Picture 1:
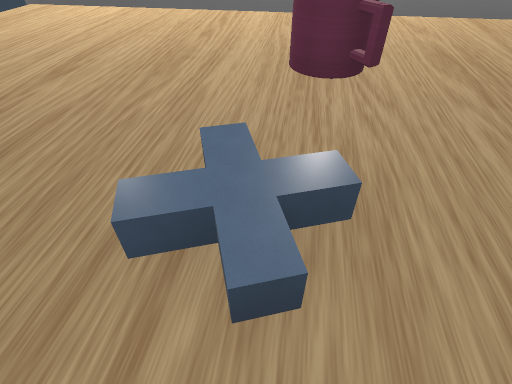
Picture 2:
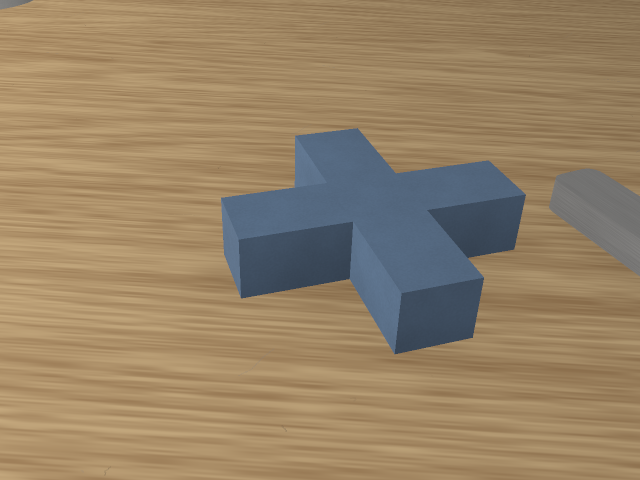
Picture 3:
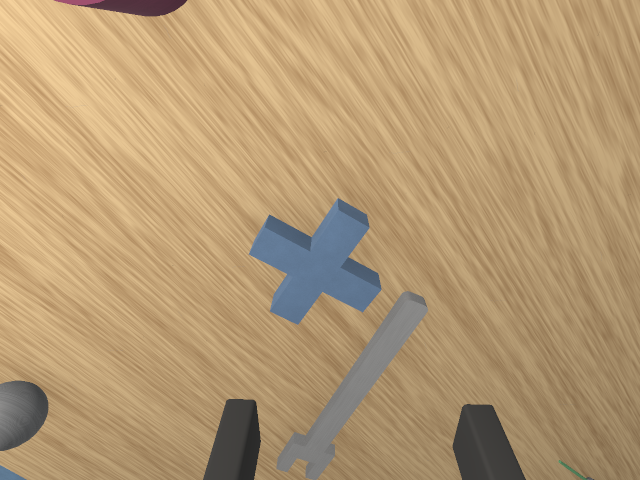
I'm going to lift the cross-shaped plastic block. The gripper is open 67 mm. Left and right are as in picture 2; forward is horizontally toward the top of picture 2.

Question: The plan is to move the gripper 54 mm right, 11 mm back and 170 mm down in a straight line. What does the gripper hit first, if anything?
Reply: Nothing
